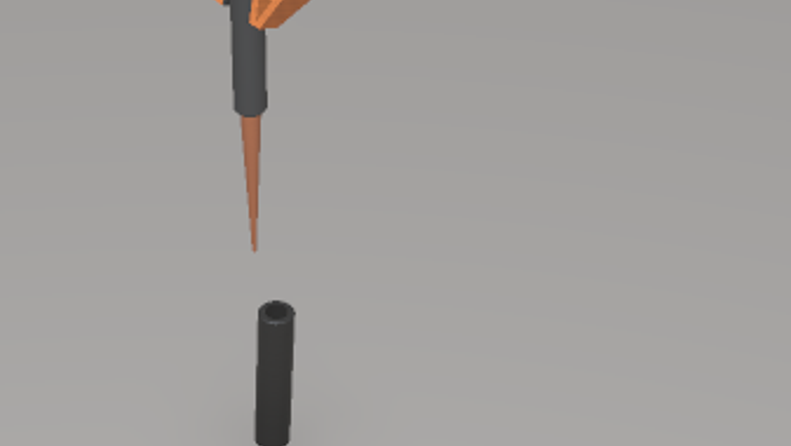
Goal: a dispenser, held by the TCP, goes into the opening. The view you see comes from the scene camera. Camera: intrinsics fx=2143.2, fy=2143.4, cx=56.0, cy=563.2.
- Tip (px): (254, 250)
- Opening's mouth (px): (276, 311)
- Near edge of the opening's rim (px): (276, 319)
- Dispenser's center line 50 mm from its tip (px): (250, 103)
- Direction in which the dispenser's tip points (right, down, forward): [0.09, 0.72, 0.69]
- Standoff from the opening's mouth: 18.0 mm
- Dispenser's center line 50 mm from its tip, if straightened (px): (257, 106)
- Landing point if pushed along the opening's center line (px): (253, 298)

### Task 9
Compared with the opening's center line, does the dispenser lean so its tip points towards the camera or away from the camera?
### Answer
Towards

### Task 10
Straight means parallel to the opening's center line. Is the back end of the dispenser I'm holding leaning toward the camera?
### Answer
No.

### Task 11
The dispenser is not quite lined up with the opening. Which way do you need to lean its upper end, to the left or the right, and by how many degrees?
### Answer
To the right, 2°

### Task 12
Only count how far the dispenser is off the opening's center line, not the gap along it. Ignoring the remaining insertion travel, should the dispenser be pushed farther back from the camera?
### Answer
No.

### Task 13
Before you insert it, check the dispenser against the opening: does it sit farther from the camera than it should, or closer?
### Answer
Farther
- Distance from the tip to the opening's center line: 9.3 mm
